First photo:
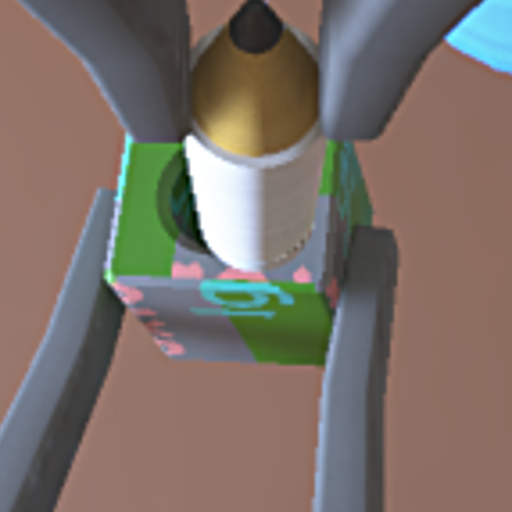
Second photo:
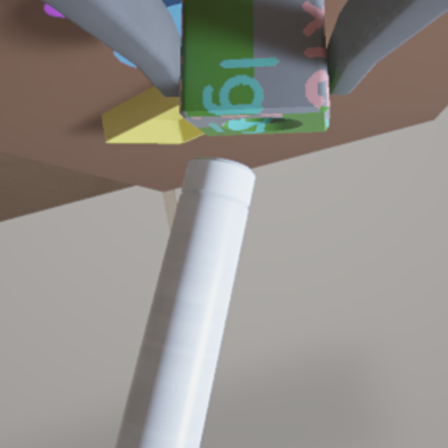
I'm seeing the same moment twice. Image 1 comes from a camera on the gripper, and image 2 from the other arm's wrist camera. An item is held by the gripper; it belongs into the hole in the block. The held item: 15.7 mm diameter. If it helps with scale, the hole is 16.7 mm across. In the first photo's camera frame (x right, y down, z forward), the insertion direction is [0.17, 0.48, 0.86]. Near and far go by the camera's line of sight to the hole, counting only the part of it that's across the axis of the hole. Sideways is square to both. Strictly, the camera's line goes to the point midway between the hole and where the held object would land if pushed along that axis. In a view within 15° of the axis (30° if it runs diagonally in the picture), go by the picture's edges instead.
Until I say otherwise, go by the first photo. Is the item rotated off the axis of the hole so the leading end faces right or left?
Left
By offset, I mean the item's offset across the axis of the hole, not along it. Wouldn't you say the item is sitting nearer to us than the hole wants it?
Yes
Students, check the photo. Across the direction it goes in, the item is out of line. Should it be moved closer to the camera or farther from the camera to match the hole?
Farther
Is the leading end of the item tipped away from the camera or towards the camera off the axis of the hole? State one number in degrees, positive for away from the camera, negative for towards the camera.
14.3
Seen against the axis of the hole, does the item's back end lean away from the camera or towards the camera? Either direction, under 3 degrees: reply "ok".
Towards
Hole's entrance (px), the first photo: [220, 192]
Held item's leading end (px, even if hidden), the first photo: [257, 216]
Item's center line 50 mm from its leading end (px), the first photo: [256, 121]
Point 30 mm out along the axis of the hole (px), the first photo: [174, 102]
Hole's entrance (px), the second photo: [262, 125]
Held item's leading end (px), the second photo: [222, 166]
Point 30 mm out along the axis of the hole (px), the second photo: [264, 251]
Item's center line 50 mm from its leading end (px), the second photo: [164, 412]
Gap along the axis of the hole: 0.011 m
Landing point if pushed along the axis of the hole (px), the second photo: [222, 120]
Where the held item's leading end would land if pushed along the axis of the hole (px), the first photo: [271, 244]
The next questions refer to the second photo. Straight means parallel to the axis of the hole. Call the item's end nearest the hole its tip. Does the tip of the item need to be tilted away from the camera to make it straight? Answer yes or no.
no
